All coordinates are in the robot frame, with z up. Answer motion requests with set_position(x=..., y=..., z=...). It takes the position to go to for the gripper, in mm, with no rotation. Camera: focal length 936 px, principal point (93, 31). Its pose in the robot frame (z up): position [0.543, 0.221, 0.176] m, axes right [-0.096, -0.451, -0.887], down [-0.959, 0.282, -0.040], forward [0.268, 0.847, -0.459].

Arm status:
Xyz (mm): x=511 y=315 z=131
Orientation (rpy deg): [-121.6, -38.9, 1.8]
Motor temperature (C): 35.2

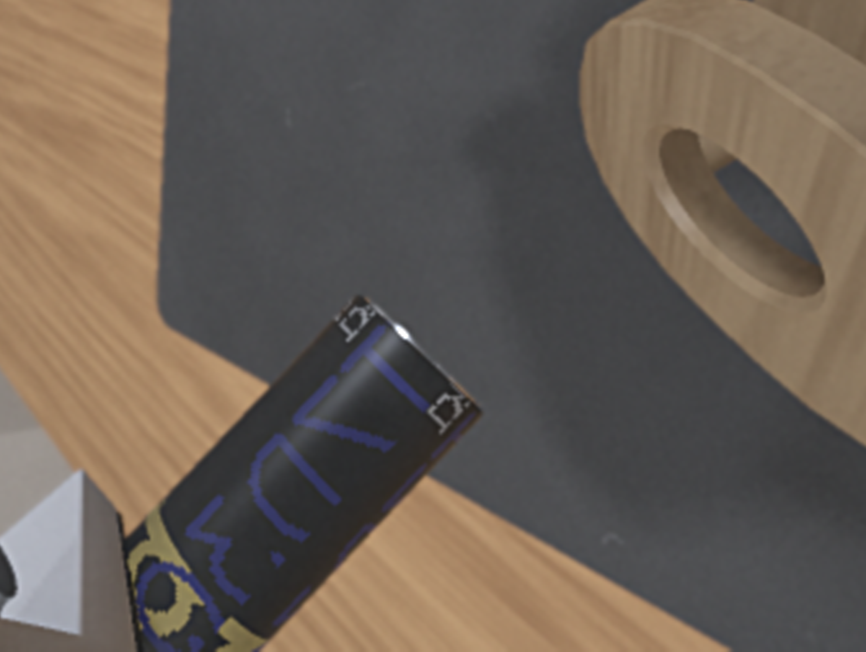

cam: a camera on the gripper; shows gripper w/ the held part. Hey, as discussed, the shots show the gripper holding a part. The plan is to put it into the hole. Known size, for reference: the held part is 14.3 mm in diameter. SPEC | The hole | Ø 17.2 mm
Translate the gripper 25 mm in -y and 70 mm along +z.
set_position(x=511, y=290, z=201)
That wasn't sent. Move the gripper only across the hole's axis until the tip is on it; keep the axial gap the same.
set_position(x=508, y=314, z=130)
